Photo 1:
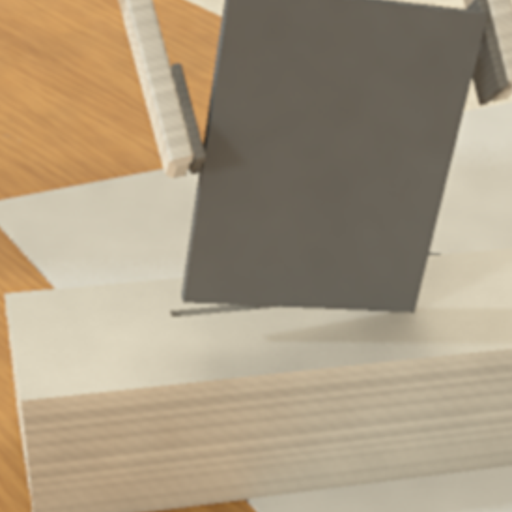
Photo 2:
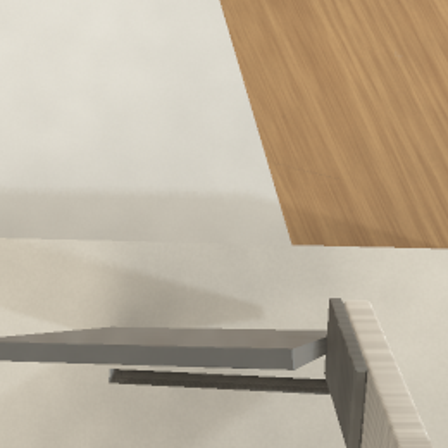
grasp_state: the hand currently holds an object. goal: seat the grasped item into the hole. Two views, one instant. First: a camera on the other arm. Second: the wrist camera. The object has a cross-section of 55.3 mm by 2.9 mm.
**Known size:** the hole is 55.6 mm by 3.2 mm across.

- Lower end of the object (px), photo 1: (300, 305)
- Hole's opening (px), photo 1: (288, 302)
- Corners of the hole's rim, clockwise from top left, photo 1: (169, 310), (399, 289), (403, 295), (172, 317)
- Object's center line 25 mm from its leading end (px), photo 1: (320, 203)
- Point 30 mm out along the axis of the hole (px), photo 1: (289, 182)
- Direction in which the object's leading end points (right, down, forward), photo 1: [-0.19, 0.82, 0.53]
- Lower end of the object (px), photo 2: (222, 335)
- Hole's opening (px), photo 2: (225, 381)
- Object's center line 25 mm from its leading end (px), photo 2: (193, 340)
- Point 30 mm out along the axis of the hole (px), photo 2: (214, 398)
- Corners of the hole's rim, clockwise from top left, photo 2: (109, 368), (347, 380), (348, 395), (108, 383)
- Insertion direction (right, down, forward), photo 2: [0.16, 0.29, 0.94]
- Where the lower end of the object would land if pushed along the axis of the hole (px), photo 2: (224, 334)
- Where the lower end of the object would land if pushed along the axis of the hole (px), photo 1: (300, 323)
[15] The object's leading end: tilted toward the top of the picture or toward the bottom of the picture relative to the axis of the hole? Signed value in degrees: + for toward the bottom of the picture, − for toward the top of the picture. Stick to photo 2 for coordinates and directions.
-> +1
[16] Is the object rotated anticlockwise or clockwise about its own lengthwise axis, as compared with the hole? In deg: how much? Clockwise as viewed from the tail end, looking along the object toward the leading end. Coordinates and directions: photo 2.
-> 2° anticlockwise
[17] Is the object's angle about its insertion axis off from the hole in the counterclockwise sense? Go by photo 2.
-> Yes.
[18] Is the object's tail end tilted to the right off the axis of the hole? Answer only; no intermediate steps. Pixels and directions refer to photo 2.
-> No
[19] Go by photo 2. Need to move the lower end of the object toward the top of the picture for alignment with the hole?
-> No
